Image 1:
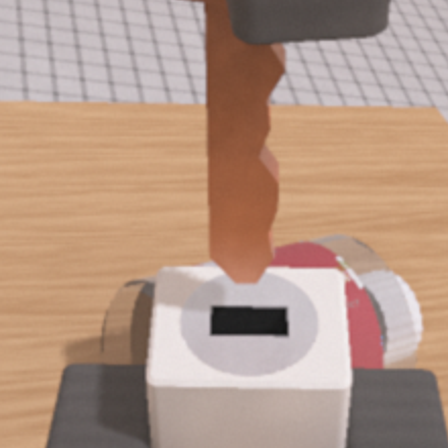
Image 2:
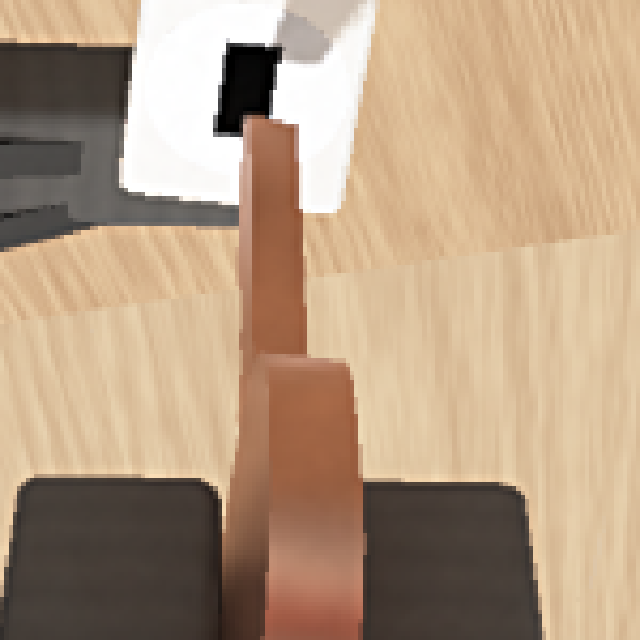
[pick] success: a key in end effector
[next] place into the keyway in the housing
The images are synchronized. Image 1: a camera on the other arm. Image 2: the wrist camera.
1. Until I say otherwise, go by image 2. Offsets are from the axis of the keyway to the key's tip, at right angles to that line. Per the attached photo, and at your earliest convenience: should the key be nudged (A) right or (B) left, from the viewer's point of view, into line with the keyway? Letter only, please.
B
